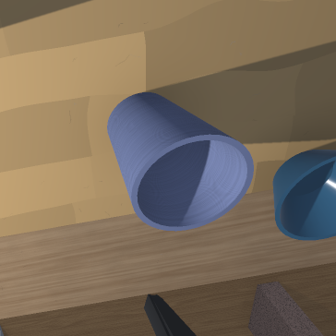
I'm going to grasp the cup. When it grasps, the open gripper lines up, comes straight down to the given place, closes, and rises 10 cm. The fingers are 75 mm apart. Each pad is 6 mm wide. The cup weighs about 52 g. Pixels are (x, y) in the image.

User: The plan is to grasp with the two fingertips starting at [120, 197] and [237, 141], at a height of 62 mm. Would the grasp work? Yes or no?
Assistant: Yes
